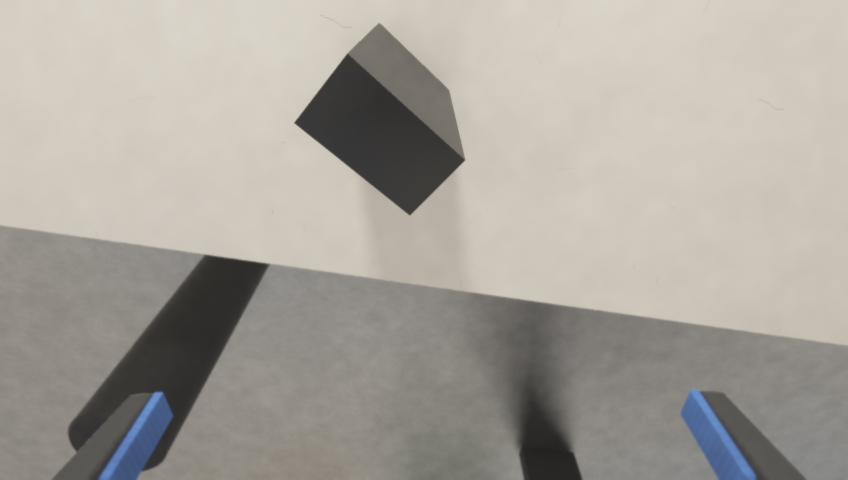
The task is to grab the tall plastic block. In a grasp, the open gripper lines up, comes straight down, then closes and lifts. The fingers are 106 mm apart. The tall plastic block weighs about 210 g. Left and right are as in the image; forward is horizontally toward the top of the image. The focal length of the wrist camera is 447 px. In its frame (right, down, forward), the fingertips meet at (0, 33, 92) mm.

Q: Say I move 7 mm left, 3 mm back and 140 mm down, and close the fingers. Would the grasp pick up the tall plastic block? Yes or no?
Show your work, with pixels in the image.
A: Open fingertips: (300, 169) and (521, 168)
Their height above the table: 87 mm
Way in: clear.
The fingers overlap it by 40 mm from their tips.
They meet a corner or a slope.
That's too steep for friction to hold.
Answer: No

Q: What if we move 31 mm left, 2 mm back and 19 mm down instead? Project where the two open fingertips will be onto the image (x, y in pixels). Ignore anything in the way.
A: (85, 344) and (517, 341)

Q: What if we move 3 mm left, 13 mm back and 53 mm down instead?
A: (250, 296) and (580, 294)

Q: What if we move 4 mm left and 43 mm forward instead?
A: (62, 217) and (735, 213)

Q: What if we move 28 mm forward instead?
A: (123, 295) and (730, 291)

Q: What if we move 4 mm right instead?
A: (189, 403) and (704, 400)

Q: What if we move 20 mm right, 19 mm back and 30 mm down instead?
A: (309, 362) and (681, 360)
